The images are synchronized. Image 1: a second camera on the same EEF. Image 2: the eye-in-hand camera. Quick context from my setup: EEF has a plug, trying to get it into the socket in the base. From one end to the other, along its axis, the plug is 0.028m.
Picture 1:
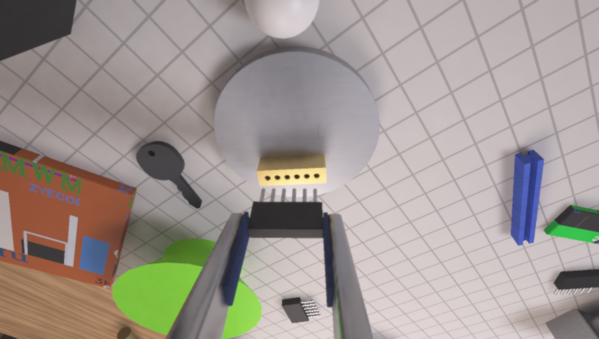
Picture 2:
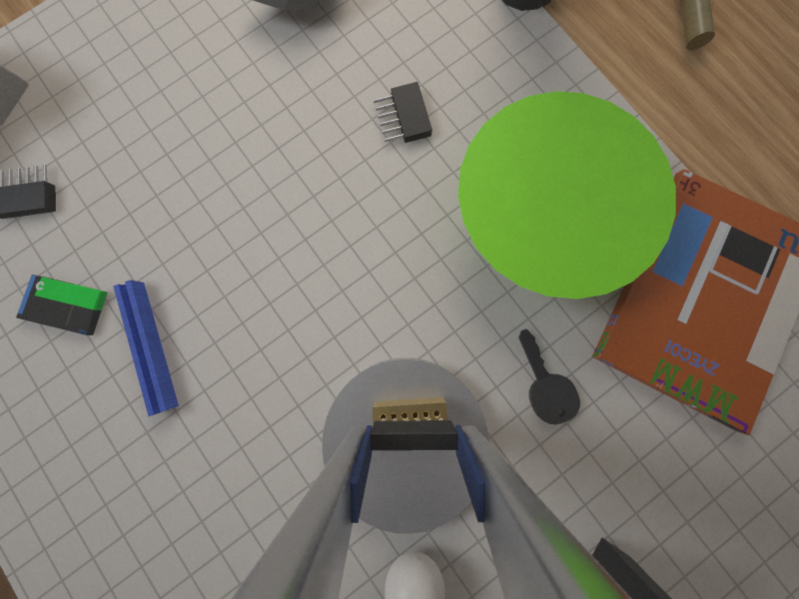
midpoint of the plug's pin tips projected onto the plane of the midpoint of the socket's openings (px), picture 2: (411, 414)
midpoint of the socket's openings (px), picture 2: (409, 415)
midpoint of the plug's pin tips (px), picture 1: (289, 189)
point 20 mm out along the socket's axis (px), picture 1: (290, 203)
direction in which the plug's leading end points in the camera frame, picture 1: [0.02, -0.60, 0.80]
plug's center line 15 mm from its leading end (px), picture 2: (413, 430)
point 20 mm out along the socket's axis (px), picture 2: (410, 428)

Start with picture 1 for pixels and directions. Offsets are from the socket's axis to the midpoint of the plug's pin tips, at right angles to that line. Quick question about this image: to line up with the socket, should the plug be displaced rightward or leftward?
It should be displaced rightward.

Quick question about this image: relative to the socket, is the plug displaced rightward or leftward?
It's displaced leftward.
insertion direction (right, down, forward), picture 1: [0.01, -0.60, 0.80]
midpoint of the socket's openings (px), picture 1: (292, 177)
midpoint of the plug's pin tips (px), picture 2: (412, 420)
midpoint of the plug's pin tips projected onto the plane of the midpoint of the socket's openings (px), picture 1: (290, 177)
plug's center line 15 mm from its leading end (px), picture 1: (287, 211)
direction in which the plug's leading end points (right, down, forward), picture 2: [0.01, 0.11, 0.99]

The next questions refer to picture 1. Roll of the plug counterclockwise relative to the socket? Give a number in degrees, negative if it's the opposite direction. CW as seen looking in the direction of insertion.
-3.3

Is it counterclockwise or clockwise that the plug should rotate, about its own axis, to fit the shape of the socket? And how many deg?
counterclockwise, 3.3 degrees
